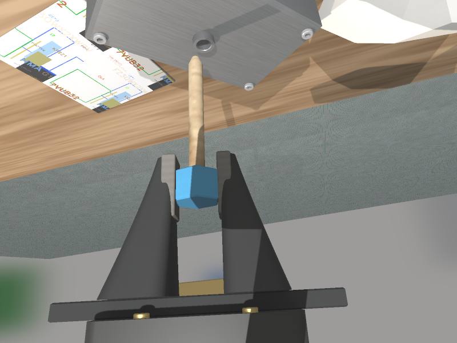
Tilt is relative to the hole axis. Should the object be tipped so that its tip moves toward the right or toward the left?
Its tip should move toward the left.

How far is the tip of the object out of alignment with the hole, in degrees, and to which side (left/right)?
4 degrees, right

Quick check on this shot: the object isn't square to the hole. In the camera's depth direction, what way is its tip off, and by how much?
Away from the camera, 2°

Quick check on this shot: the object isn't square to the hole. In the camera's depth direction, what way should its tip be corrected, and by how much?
Toward the camera, 2°

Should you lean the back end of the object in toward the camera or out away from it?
away

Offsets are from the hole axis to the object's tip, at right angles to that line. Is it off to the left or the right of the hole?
left

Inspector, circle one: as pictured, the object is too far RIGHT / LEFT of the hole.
Left
